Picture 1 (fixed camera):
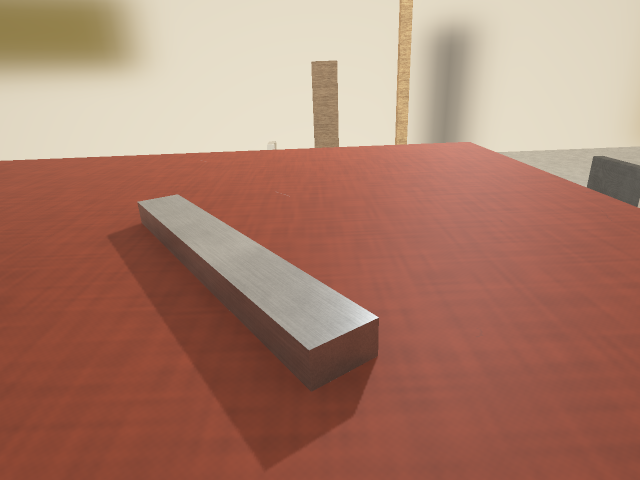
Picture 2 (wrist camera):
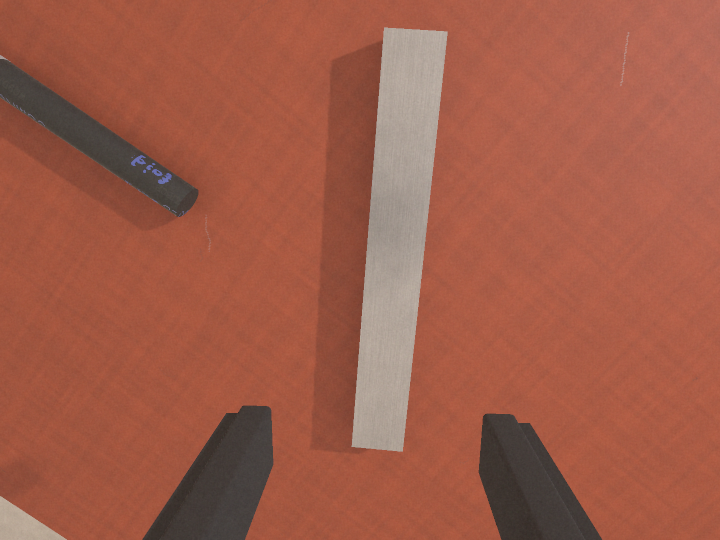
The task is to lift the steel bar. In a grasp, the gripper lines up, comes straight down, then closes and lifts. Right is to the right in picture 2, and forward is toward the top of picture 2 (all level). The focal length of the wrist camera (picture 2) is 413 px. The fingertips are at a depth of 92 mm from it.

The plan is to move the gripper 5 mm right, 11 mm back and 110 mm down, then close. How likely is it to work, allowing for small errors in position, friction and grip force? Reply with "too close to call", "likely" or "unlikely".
too close to call
